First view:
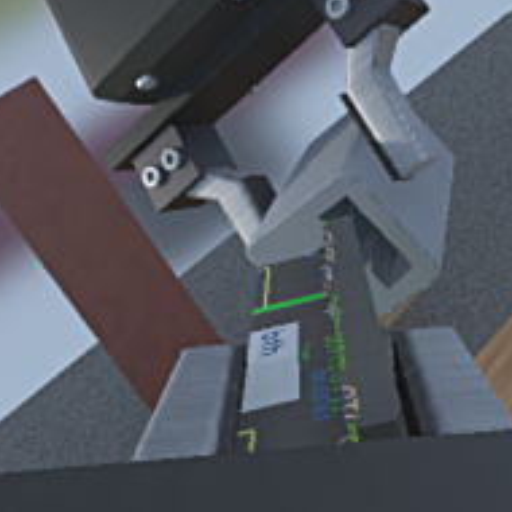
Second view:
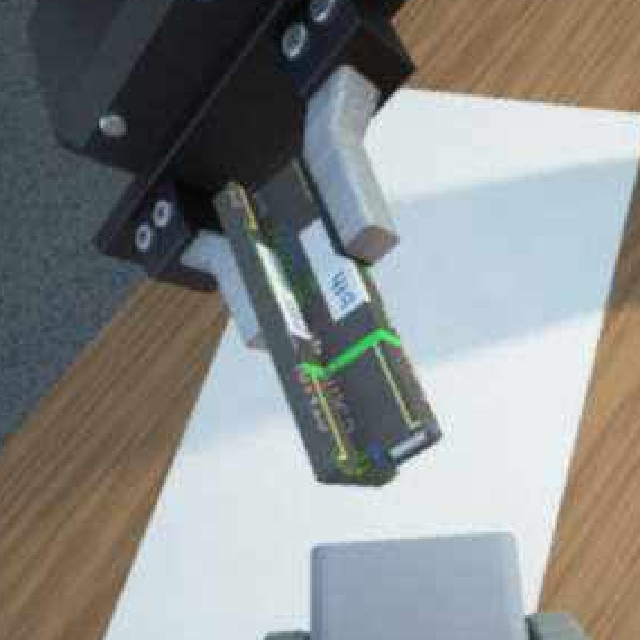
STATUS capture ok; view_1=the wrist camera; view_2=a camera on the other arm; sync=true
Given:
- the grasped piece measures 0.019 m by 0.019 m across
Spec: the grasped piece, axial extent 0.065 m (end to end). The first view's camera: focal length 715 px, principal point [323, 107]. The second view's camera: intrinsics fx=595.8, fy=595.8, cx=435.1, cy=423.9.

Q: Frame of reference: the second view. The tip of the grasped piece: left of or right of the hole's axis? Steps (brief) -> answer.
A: Tip at [392, 463], hole at [407, 550]
Gap along the axis ≈ 14.3 mm
Pushed straight in, it lands at [396, 546]
Its miss has a component of 10.2 px left
Scale that way ≈ 5.83 px/mm
Offset = 10.2 / 5.83 = 1.7 mm
Answer: left
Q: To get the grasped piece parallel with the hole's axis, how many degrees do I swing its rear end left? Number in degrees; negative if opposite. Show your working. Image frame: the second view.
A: Tip at [392, 463]
50 mm back along its center line: [300, 244]
If it were straight, that would be at [380, 225]
The difference has a component of 81.0 px left
At about 4.99 px/mm, that's 81.0 / 4.99 = 16.2 mm
Its rear end leans asin(16.2 / 50) = 19° that way, so its tip points right
Answer: -19
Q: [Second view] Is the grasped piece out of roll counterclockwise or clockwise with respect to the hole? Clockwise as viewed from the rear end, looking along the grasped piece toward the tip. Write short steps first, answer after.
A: Across its tip, its midline runs from [354, 486] to [432, 439]
Matched to the hole, that would run from [345, 482] to [438, 445]
So it's rolled about 30° clockwise
Answer: clockwise
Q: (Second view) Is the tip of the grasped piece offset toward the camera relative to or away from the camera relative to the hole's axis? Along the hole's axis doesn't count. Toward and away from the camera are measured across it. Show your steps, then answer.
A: The second view: tip at [392, 463], hole at [407, 550]
The first view: tip at [313, 272], hole at [344, 259]
Let g be the gap along the axis, d the offset away from the second view's camera, and s the offset to the right in the second view
s ≈ -1.8 mm
In the second view it looks 15.0 mm out along the axis: 0.99 g - 0.13 d = 15.0
In the first view it looks -4.8 mm across the axis (right is positive): 0.88 d - 0.48 s = -4.8
Solving: g = 14.3 mm, d = -6.4 mm
Answer: toward
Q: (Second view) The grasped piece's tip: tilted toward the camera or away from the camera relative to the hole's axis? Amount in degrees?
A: 2 degrees toward
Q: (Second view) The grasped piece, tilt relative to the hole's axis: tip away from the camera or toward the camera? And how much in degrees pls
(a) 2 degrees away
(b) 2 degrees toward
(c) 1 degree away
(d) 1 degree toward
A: b
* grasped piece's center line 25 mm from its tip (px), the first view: [317, 333]
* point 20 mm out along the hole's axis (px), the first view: [323, 318]
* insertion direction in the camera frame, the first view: [0.22, -0.34, 0.91]
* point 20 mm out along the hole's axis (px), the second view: [401, 442]
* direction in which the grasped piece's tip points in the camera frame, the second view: [0.39, 0.86, -0.32]
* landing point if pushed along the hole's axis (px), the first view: [329, 234]
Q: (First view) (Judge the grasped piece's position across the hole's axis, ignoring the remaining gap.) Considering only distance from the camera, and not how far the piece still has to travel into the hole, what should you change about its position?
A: Move it farther from the camera
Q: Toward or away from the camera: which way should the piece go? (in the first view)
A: Away from the camera
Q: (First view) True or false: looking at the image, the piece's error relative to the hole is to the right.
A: False
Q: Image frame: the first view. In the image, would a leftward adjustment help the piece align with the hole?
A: No
